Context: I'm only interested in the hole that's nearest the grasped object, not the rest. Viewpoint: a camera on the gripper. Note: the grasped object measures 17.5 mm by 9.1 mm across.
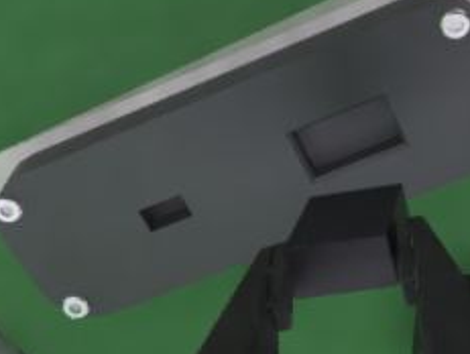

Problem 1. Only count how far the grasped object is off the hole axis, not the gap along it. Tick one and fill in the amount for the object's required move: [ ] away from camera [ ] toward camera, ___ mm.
Toward camera, 5.4 mm
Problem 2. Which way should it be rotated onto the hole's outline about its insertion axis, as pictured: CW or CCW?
CCW
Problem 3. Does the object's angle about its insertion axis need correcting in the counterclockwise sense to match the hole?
Yes.
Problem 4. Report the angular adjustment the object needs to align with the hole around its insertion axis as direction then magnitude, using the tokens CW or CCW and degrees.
CCW 11
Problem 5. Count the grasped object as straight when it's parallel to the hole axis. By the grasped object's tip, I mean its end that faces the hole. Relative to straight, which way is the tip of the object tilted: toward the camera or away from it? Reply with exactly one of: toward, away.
away
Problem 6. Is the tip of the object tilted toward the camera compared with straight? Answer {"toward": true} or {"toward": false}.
{"toward": false}
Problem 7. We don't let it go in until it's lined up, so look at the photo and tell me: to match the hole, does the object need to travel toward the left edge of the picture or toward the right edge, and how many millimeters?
Toward the left edge, 2.1 mm
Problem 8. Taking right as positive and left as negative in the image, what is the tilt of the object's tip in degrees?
9°
